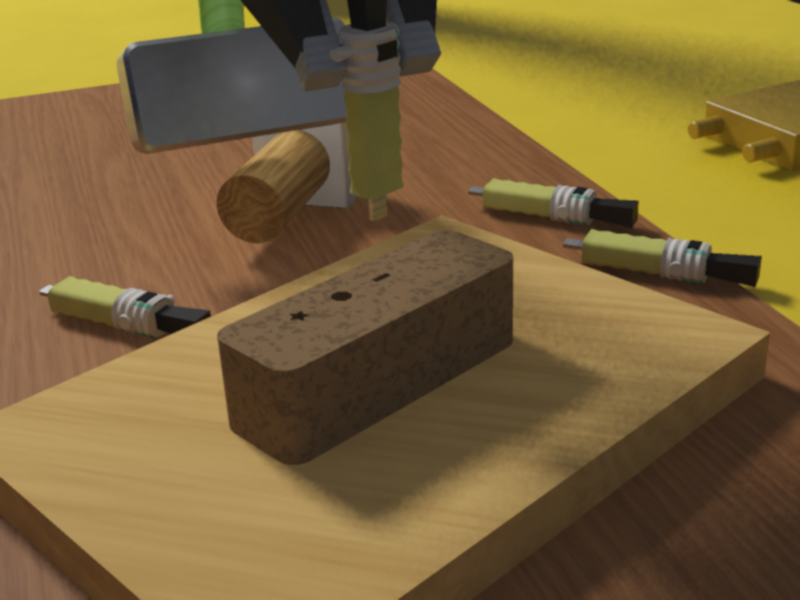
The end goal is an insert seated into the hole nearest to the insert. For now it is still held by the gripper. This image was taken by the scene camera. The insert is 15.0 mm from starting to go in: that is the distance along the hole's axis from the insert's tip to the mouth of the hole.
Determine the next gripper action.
It's lined up and straight, so push it straight in.
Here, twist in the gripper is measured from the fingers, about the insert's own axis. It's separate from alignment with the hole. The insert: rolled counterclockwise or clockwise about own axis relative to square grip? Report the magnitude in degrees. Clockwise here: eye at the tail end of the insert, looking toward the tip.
21° counterclockwise
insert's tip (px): (378, 217)
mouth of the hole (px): (381, 277)
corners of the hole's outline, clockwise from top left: (371, 279), (385, 272), (391, 275), (376, 282)
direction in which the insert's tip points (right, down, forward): [0.04, 0.89, 0.46]
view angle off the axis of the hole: 63°
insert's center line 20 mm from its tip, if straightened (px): (373, 133)
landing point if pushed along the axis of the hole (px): (381, 277)
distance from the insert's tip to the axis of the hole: 0 mm
